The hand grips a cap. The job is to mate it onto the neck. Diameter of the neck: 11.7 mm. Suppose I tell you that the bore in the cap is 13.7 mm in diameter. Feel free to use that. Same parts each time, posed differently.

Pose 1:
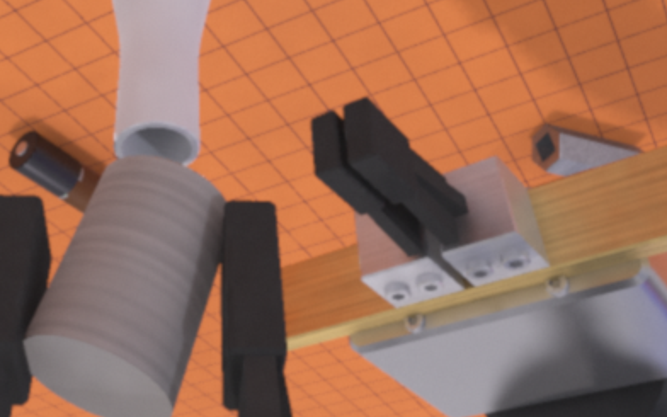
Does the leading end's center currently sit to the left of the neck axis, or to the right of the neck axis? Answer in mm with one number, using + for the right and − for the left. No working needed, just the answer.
1.5
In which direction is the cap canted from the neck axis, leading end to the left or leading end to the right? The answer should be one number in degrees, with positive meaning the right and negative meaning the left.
19
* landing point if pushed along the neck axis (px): (167, 149)

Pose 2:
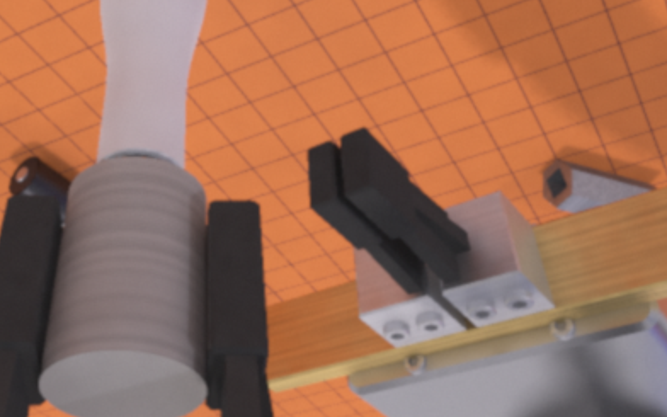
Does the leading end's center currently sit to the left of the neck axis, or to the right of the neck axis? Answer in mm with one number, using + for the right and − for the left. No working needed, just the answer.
0.0
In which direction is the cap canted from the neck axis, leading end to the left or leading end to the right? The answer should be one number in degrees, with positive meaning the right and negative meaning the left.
0
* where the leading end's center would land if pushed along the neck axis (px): (139, 177)

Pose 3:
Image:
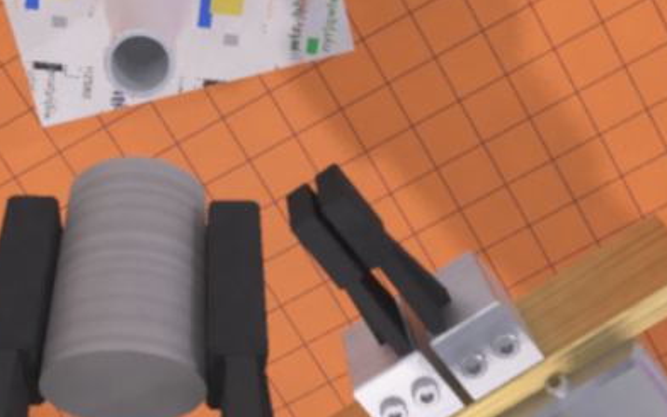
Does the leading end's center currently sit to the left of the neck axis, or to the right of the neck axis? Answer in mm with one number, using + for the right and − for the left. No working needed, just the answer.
1.8
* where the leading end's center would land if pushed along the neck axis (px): (146, 109)

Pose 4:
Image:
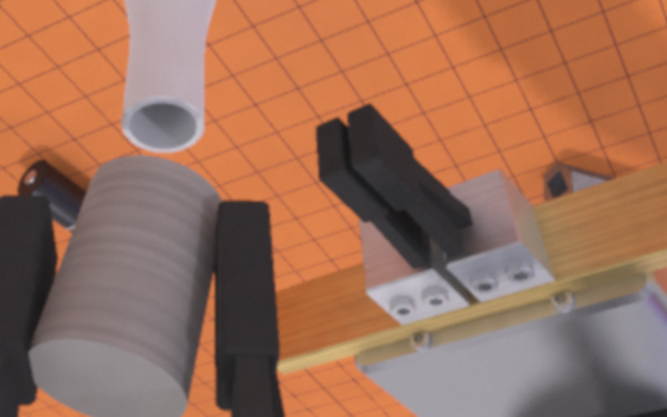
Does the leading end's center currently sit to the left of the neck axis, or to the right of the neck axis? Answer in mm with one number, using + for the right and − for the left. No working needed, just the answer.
-0.2
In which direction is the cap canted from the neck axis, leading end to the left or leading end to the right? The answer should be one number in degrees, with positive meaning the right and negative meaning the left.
11
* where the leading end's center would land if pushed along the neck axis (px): (161, 125)

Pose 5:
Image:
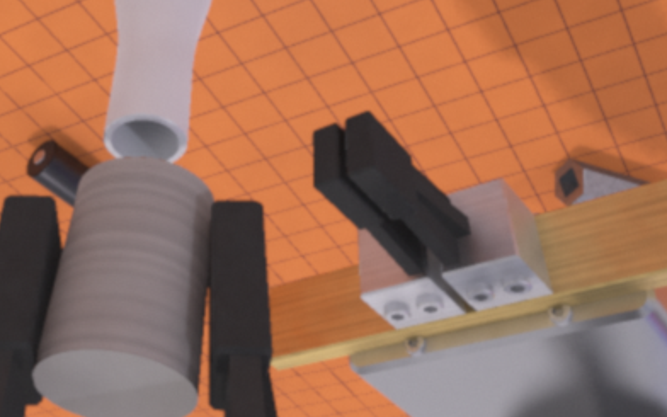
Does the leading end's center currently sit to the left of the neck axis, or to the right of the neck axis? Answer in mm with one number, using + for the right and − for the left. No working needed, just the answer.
1.1
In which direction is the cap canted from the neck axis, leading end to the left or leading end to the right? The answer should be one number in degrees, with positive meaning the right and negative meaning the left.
3
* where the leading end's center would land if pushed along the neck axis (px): (153, 137)

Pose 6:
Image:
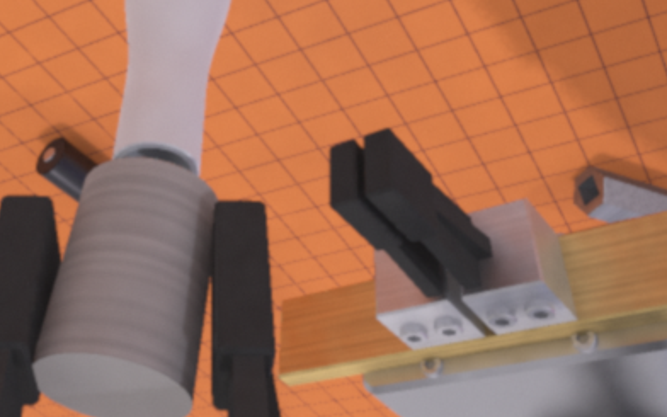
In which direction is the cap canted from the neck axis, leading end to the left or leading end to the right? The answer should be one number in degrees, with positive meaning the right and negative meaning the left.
4
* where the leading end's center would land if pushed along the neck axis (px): (155, 172)

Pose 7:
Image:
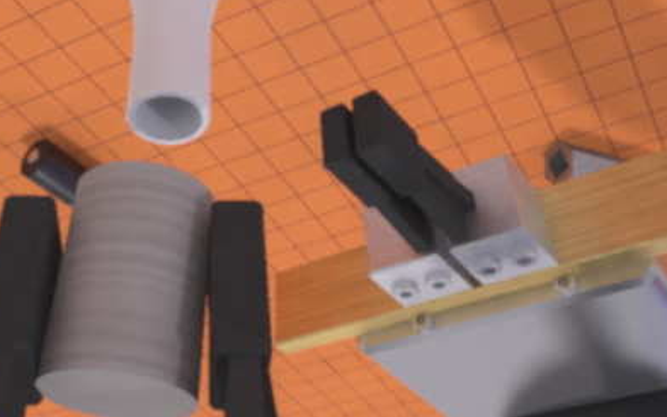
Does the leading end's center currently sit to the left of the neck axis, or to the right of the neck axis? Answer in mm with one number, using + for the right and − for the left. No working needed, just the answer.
-2.4
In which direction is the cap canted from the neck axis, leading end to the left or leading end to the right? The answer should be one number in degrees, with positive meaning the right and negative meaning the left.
4
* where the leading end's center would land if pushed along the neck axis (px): (151, 121)

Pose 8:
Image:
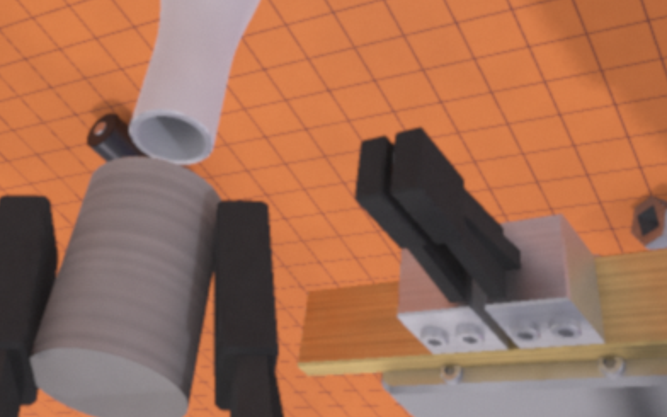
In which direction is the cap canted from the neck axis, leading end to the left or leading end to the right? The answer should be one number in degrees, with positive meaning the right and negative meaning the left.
0
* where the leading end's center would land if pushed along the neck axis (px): (170, 143)
